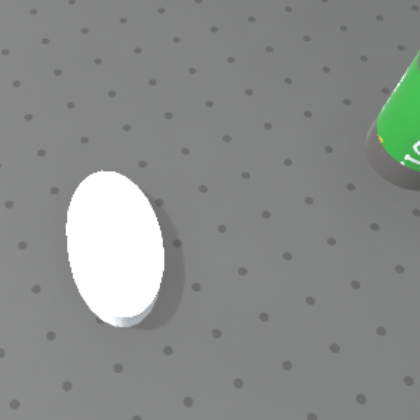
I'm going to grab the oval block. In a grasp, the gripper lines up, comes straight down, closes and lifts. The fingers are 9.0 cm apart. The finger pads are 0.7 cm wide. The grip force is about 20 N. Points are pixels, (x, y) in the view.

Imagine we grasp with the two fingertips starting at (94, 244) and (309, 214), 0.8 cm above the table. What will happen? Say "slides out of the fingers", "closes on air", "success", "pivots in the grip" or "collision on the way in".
collision on the way in
